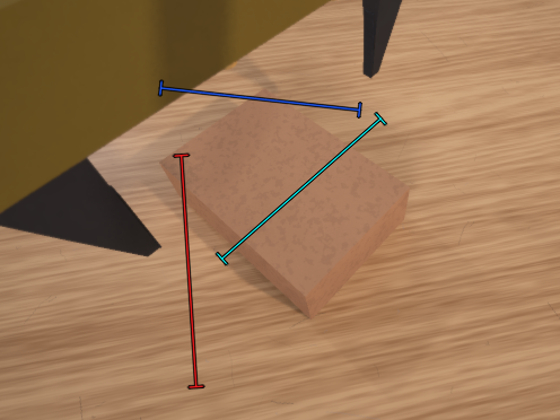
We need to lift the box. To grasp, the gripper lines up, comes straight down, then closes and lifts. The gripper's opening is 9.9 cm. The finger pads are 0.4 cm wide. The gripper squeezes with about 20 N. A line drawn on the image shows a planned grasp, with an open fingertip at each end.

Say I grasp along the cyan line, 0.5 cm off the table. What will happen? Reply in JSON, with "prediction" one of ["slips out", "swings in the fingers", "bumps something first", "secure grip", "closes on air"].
{"prediction": "secure grip"}
